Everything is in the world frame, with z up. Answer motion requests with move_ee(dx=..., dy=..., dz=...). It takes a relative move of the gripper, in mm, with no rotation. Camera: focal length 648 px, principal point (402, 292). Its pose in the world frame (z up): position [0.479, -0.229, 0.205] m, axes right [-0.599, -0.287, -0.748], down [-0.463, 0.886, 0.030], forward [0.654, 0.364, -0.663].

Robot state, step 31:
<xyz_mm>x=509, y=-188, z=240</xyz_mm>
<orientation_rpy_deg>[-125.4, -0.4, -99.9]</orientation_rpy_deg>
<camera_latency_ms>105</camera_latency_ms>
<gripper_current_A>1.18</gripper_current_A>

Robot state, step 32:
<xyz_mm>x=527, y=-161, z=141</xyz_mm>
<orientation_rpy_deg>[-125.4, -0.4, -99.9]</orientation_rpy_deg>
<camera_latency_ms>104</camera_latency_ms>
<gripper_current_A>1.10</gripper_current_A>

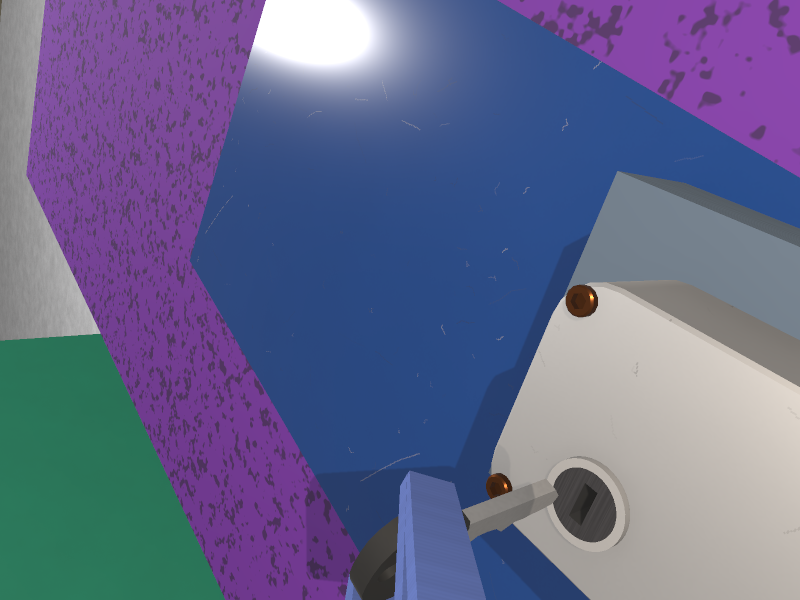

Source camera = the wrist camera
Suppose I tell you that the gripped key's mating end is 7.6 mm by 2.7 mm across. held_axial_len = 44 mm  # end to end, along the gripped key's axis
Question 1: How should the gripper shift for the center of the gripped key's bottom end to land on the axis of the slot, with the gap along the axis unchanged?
move_ee(dx=-4, dy=0, dz=0)
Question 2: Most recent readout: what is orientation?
[-125.4, -0.4, -99.9]
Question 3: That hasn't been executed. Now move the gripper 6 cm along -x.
move_ee(dx=-60, dy=0, dz=0)
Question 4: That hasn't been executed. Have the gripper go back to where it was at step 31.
move_ee(dx=-18, dy=-27, dz=99)
